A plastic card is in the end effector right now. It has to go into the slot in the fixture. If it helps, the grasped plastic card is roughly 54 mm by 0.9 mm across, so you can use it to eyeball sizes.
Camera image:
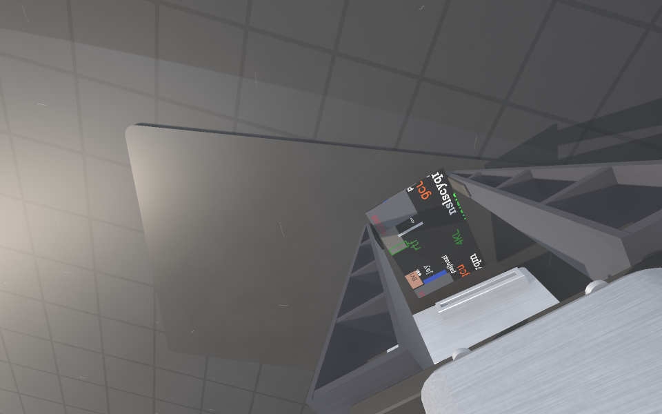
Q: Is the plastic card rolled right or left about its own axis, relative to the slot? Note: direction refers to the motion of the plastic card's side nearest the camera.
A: Right

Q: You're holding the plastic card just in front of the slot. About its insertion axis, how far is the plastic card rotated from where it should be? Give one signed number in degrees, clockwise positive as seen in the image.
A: -6°

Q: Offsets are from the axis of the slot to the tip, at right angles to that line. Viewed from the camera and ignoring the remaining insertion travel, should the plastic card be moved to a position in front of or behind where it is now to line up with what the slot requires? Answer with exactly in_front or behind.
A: in_front

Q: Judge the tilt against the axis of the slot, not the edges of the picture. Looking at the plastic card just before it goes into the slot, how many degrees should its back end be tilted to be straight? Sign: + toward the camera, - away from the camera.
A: -6°

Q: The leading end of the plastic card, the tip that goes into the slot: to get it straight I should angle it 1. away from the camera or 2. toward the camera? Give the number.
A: 2

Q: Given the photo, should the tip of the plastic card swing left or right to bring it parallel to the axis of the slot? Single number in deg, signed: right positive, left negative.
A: +3
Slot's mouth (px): [476, 289]
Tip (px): [451, 281]
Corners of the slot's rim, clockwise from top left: [440, 304], [514, 271], [516, 274], [441, 307]
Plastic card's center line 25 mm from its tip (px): [439, 258]
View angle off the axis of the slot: 46 degrees
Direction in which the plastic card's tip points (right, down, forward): [0.52, 0.76, 0.38]
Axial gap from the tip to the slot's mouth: 0.012 m
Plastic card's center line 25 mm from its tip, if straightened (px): [436, 257]
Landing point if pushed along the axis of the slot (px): [458, 293]
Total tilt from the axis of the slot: 7 degrees
